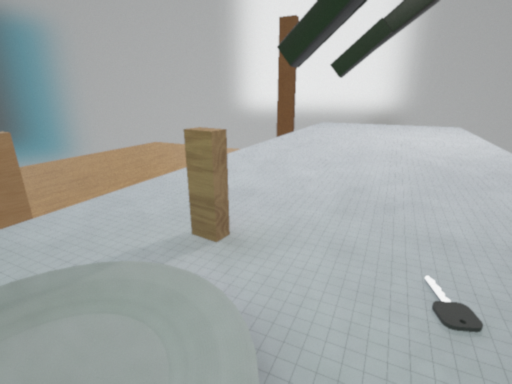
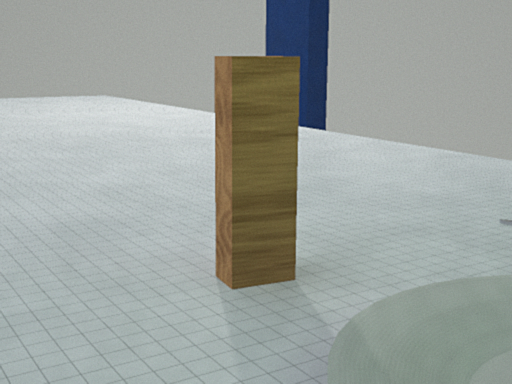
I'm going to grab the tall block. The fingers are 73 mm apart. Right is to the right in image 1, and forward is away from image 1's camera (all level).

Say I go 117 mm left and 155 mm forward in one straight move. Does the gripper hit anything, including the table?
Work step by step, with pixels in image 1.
Path of the gripper's tip: [317, 66] to [177, 80]
Height above the table: 164 mm to 164 mm
Nothing is in the way.
Answer: No
